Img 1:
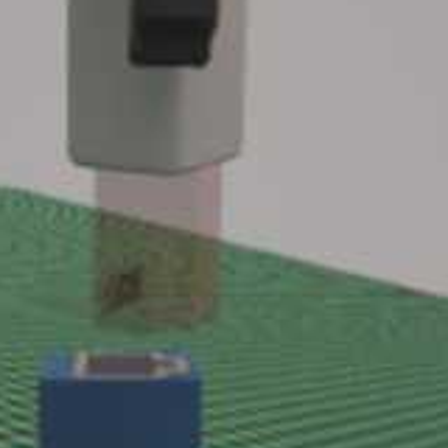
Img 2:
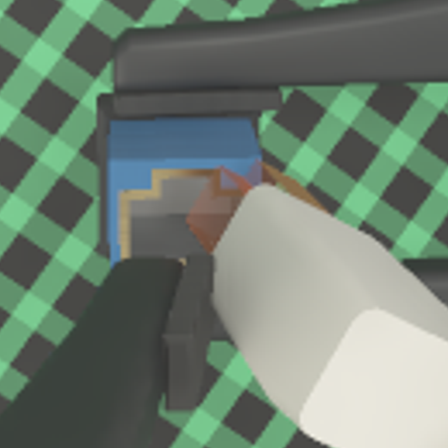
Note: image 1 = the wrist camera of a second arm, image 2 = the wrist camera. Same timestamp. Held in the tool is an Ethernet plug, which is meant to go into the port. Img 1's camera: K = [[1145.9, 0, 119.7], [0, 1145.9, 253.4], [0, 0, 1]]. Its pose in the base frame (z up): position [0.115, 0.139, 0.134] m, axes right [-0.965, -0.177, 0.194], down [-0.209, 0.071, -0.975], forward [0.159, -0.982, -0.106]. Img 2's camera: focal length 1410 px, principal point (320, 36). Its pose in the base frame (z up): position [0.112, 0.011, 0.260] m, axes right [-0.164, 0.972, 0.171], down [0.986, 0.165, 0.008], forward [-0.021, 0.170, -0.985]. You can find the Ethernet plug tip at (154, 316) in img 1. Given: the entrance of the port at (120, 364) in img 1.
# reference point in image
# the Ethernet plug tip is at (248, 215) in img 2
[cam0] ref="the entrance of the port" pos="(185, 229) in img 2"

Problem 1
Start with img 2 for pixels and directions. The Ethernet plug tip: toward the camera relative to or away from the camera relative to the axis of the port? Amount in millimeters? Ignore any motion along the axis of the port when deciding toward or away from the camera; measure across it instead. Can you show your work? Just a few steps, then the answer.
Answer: Img 2: tip at (248, 215), port at (185, 229)
Img 1: tip at (154, 316), port at (120, 364)
Let g be the gap along the axis, d the offset away from img 2's camera, and s the offset to the right in img 2
s ≈ 6.6 mm
In img 2 it looks -0.5 mm out along the axis: 0.33 g + 0.94 d - 0.06 s = -0.5
In img 1 it looks 4.6 mm out along the axis: 0.99 g - 0.03 d - 0.17 s = 4.6
Solving: g = 5.7 mm, d = -2.1 mm
Final answer: Toward, 2.1 mm
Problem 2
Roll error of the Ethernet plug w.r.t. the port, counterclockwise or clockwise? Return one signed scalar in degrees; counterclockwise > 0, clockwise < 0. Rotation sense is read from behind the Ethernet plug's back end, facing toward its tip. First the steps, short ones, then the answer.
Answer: Across its tip, its midline runs from (227, 252) to (270, 178)
Matched to the port, that would run from (248, 256) to (248, 173)
So it's rolled about 31° clockwise
Final answer: -31
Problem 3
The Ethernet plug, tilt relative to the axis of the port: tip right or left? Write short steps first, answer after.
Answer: Tip at (248, 215)
30 mm back along its center line: (341, 327)
If it were straight, that would be at (280, 335)
The difference has a component of 62.5 px right
At about 12.24 px/mm, that's 62.5 / 12.24 = 5.1 mm
Its back end leans asin(5.1 / 30) = 10° that way, so its tip points left
Final answer: Left
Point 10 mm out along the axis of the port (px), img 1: (120, 265)
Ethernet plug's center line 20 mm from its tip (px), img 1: (158, 106)
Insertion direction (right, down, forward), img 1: [0.00, 1.00, 0.07]
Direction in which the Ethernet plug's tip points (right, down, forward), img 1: [-0.01, 0.97, 0.24]
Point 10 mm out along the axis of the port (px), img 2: (190, 262)
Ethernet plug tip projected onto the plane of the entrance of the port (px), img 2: (244, 198)
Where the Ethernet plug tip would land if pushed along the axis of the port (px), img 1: (154, 375)
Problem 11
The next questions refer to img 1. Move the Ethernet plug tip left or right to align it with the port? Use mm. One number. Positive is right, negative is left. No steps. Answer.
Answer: -3.4
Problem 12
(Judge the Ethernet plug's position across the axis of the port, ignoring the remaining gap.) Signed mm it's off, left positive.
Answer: -3.4 mm
